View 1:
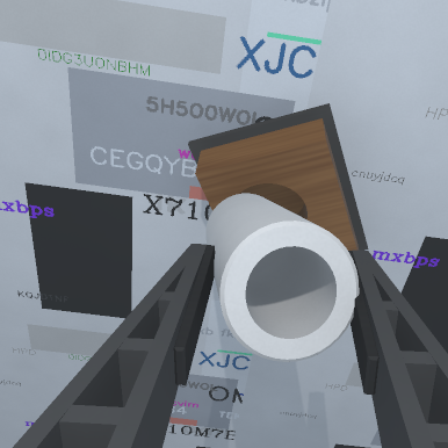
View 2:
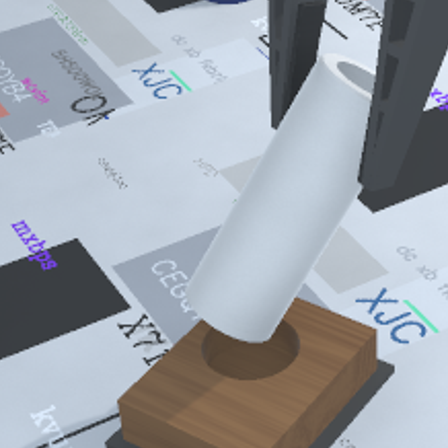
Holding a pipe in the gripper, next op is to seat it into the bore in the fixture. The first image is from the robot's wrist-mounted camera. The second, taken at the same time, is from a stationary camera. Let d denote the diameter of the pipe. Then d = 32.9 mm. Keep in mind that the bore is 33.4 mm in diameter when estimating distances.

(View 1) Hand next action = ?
Swing the pipe's rear end 8.3° left and 32.2° farther from the camera, pivoting on its leading end. Move the pipe 9.3 mm right and 1.8 mm closer to the camera. Then slide it straight in.
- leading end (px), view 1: [245, 232]
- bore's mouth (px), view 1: [268, 215]
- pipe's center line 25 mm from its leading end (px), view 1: [253, 243]
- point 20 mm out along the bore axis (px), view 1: [267, 246]
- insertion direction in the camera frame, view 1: [0.03, -0.54, 0.84]
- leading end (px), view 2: [228, 310]
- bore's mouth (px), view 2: [250, 345]
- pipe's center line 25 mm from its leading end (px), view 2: [264, 252]
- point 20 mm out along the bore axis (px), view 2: [247, 300]
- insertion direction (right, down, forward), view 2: [0.02, 0.77, 0.64]
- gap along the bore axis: 10.3 mm
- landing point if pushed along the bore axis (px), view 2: [230, 333]
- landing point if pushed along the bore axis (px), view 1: [246, 217]
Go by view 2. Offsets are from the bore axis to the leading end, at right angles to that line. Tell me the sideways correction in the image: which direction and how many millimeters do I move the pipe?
Right, 6.3 mm
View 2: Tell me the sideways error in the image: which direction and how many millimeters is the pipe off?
Left, 6.3 mm
